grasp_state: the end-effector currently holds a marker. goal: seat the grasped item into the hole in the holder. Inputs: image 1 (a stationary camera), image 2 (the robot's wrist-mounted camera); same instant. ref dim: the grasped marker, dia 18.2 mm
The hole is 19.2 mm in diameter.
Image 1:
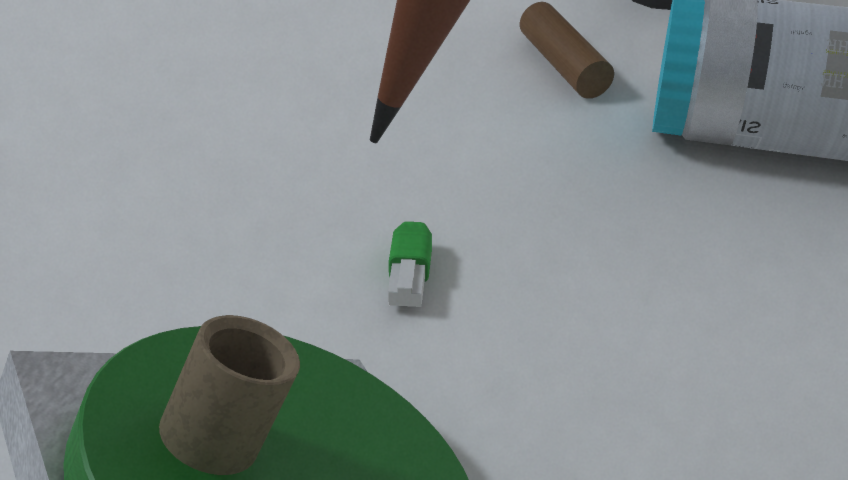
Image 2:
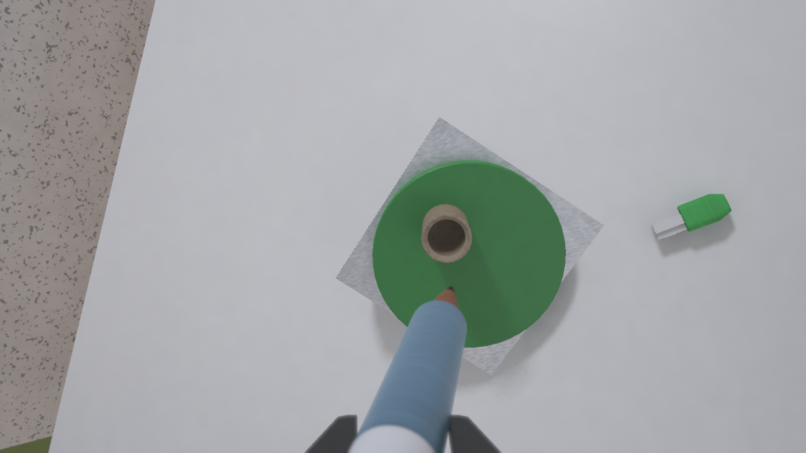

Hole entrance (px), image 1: [250, 347]
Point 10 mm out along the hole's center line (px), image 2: [447, 243]
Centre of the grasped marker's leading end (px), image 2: [451, 288]
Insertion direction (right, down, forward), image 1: [-0.42, 0.81, 0.41]
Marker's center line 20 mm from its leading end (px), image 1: [406, 59]
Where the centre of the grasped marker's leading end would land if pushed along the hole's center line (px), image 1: [269, 361]
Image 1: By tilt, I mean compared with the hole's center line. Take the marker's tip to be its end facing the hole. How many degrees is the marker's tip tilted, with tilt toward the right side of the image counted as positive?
3°
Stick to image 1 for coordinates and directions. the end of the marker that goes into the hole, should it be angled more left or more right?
left
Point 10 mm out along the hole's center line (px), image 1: [265, 314]
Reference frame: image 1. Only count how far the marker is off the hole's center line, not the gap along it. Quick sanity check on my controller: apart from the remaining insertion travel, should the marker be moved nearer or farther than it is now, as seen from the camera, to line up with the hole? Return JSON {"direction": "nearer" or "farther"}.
{"direction": "farther"}
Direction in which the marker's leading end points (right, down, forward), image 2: [0.18, -0.20, 0.96]
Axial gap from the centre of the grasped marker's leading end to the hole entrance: 61.5 mm
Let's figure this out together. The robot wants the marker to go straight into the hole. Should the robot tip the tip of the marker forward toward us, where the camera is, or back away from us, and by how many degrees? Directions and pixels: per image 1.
Forward toward us, 7 degrees.
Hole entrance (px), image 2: [446, 238]
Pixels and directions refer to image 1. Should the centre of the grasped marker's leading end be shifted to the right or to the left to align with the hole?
Left
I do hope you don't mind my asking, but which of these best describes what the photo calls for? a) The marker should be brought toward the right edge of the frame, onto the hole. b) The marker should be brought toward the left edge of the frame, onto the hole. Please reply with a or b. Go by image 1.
b
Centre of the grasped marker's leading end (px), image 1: [373, 140]
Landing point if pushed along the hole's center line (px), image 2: [446, 249]
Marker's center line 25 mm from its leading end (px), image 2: [444, 310]
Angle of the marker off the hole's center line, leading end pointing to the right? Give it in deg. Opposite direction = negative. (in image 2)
8
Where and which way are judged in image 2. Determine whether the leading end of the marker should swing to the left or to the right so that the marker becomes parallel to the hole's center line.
Left
